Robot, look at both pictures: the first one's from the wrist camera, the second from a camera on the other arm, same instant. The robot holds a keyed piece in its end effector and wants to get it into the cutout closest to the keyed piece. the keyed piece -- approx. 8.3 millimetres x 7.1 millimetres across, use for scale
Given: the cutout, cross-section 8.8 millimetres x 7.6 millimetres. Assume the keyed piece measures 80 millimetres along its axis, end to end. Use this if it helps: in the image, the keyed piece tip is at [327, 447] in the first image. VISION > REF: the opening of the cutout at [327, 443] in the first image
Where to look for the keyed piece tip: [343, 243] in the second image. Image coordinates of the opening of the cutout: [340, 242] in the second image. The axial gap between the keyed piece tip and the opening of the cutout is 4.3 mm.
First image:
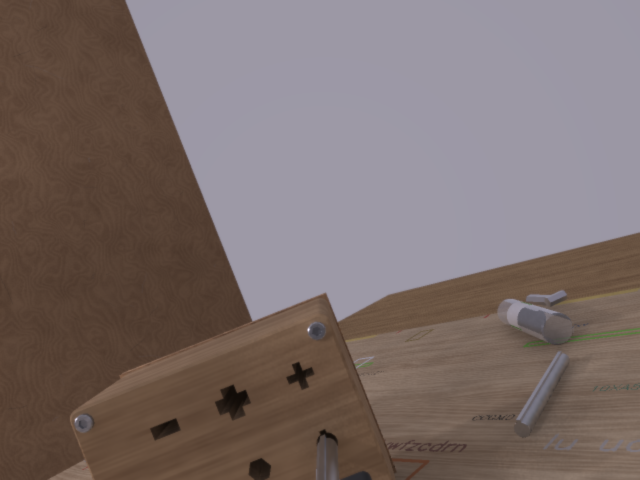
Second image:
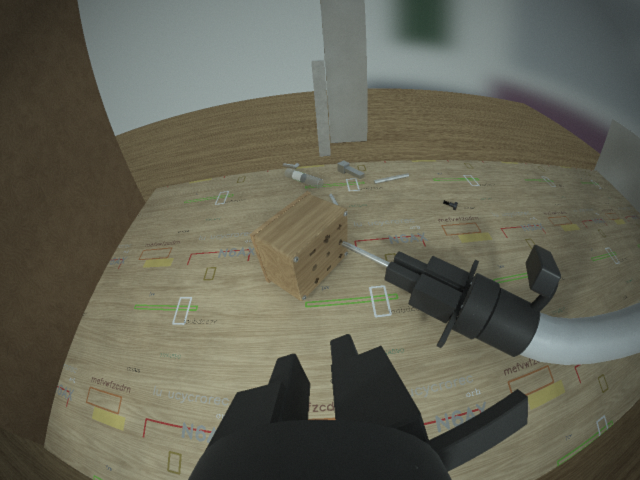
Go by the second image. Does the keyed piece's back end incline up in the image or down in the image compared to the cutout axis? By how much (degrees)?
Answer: 0.0 degrees
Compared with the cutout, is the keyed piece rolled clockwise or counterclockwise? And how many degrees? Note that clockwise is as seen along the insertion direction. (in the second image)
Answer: 0.0 degrees
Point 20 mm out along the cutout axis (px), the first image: [327, 464]
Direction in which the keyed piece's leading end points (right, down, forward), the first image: [0.00, 0.00, 1.00]
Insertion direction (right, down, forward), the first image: [0.00, 0.00, 1.00]
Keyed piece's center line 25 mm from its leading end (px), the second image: [359, 251]
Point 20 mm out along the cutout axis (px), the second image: [353, 248]
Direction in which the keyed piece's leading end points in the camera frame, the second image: [-0.78, -0.39, 0.49]
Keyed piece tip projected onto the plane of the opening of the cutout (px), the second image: [340, 242]
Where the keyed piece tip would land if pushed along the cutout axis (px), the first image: [327, 443]
